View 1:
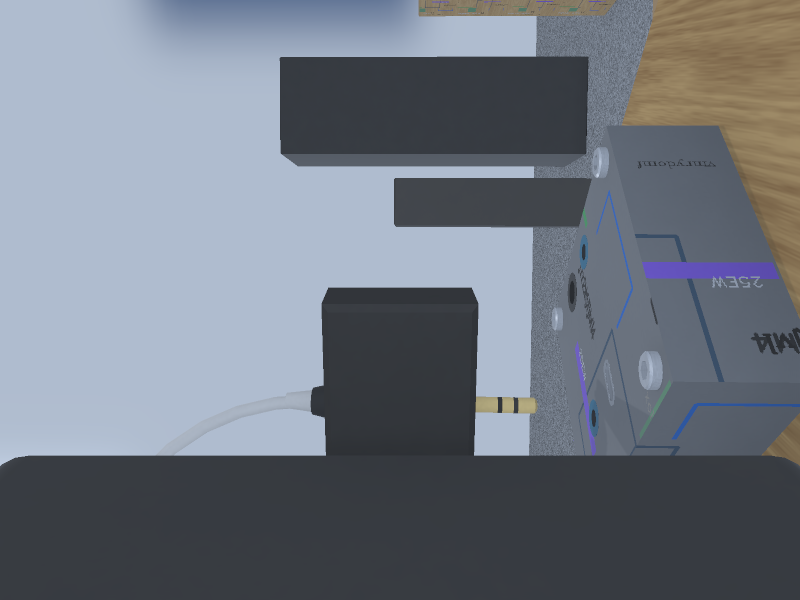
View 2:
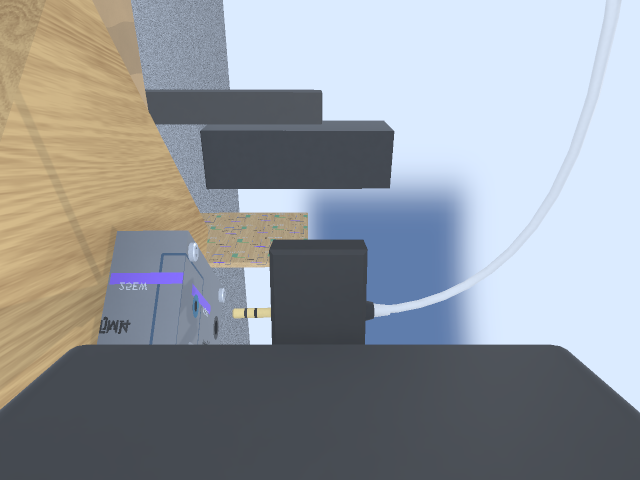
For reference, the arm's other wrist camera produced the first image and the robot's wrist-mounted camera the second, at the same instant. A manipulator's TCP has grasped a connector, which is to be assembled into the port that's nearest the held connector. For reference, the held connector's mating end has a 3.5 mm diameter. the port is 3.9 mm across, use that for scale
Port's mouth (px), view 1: (593, 418)
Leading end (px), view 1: (536, 405)
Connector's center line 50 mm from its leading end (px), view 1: (313, 400)
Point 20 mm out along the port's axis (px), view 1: (503, 417)
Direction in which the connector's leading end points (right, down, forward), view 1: [1.00, 0.01, -0.05]
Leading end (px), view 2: (232, 313)
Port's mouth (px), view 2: (195, 306)
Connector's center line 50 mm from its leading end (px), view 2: (372, 310)
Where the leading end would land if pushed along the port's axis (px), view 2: (196, 313)
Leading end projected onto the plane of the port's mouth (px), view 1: (594, 406)

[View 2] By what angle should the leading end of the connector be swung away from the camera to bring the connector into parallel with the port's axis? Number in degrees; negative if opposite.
1

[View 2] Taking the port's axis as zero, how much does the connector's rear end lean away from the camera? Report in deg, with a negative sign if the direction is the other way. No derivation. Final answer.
1

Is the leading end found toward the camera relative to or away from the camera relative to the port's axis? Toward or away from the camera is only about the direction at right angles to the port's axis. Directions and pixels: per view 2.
Away

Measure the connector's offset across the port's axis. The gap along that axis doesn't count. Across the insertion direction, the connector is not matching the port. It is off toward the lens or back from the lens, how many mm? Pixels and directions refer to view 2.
Back from the lens, 1 mm.

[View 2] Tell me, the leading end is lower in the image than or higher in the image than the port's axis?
Lower

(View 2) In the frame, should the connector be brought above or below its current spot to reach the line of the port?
Above
